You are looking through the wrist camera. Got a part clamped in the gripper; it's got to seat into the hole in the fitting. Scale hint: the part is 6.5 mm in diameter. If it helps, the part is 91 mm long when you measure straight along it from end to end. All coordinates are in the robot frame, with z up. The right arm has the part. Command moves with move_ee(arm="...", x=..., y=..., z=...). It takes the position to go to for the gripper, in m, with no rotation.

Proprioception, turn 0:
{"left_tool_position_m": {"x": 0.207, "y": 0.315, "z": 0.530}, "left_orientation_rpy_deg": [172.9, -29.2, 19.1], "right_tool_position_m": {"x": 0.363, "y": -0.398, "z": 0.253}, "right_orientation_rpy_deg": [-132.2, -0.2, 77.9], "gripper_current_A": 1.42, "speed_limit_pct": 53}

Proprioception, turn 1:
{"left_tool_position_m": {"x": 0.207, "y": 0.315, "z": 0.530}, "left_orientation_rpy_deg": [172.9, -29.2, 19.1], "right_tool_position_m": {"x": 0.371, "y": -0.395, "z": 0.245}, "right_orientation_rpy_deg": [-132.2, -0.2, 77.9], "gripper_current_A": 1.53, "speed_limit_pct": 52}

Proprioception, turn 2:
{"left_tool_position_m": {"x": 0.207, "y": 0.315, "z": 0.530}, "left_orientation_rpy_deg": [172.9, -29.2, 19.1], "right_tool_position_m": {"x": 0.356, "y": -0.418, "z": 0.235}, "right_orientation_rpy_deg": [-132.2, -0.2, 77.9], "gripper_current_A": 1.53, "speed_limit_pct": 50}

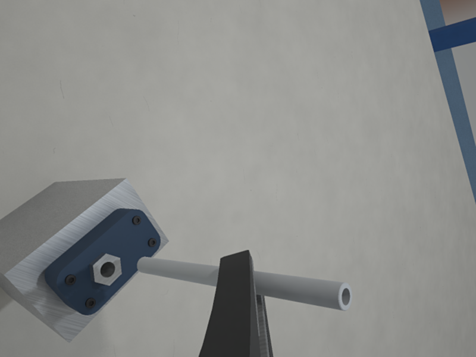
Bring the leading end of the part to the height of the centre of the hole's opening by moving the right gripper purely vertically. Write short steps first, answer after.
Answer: Now at {"x": 0.356, "y": -0.418, "z": 0.235}
Move by {"x": 0.000, "y": 0.000, "z": -0.017}
x: 0.356 + 0.000 = 0.356
y: -0.418 + 0.000 = -0.418
z: 0.235 - 0.017 = 0.218
=> move_ee(arm="right", x=0.356, y=-0.418, z=0.218)
